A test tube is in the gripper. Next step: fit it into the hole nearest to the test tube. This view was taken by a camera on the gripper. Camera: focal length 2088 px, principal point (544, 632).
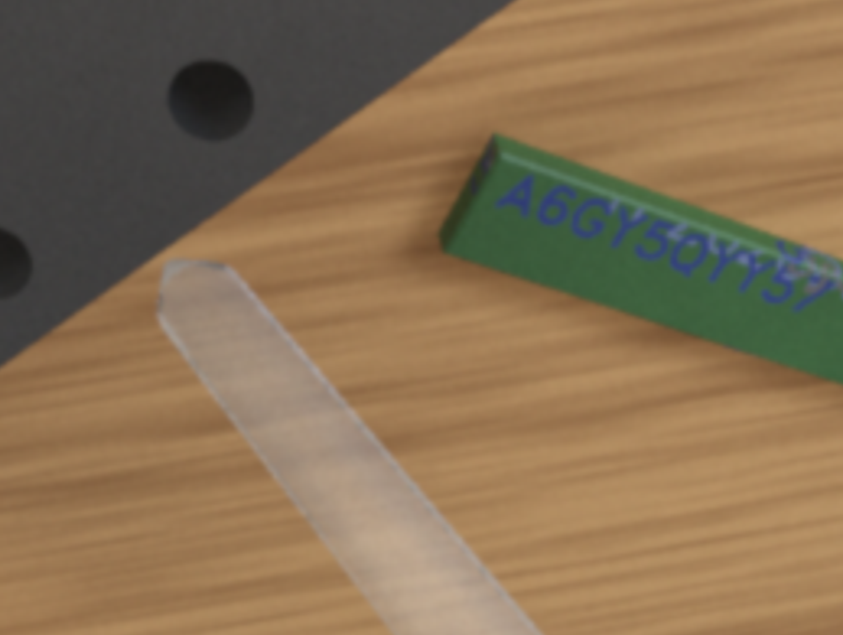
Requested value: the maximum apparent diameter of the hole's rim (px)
88 px

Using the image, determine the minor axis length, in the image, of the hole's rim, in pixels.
80 px

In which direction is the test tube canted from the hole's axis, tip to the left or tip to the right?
Left

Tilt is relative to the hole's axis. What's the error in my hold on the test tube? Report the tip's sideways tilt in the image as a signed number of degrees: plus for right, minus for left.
-22°

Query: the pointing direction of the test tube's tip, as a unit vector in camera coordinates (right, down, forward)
[-0.46, -0.54, 0.70]

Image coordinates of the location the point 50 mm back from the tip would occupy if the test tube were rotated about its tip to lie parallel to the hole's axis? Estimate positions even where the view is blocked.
(142, 551)

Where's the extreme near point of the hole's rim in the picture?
(215, 60)

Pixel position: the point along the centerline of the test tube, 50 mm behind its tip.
(373, 518)

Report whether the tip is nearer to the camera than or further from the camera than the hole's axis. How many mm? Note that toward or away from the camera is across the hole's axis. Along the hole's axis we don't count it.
Further, 4.4 mm

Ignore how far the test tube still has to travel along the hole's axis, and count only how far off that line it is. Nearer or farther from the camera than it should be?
farther

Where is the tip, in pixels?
(174, 269)

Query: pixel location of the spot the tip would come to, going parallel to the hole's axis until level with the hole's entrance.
(188, 134)

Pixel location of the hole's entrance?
(211, 100)
